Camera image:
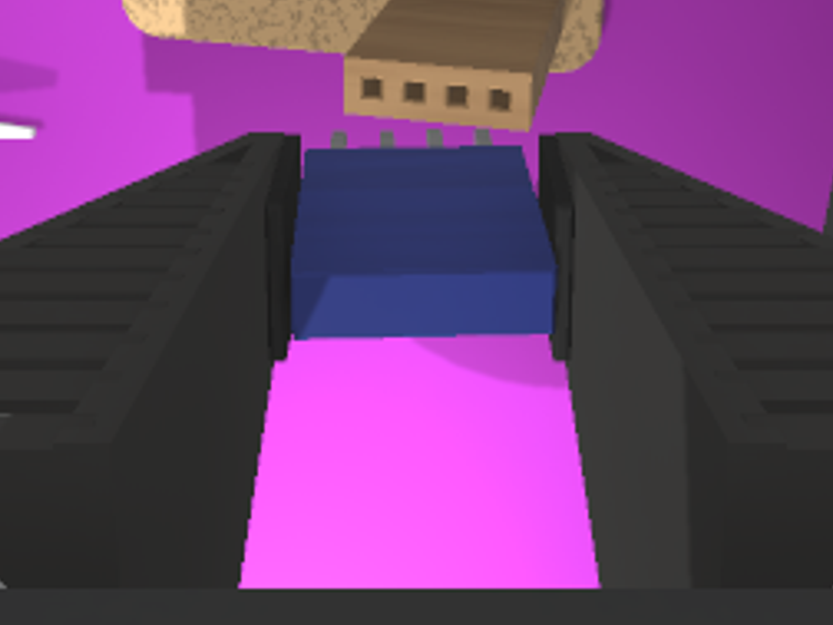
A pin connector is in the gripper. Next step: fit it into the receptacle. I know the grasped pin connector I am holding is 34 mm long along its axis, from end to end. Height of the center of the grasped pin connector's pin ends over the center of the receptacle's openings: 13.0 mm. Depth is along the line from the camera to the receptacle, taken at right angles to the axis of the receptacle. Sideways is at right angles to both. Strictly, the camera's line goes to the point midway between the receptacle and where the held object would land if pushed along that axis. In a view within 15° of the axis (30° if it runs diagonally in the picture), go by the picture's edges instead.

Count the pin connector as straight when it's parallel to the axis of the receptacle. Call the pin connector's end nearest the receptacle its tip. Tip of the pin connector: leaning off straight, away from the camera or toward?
Away

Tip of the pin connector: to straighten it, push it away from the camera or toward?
Toward

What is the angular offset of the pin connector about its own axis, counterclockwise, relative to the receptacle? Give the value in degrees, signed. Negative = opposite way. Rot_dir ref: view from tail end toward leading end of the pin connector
1

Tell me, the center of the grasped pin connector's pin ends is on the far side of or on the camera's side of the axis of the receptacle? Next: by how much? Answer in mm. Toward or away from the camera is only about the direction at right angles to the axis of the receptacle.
Camera's side, 0.2 mm

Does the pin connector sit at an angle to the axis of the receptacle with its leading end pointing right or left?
Left

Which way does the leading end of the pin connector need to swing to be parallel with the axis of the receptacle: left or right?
Right

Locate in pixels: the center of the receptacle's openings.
(435, 94)

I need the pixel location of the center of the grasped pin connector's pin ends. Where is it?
(410, 136)

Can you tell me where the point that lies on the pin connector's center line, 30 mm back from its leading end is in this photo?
(422, 282)

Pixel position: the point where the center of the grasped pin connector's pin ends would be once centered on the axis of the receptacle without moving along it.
(411, 138)

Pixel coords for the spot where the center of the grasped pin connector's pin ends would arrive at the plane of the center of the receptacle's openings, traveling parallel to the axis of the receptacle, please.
(435, 91)
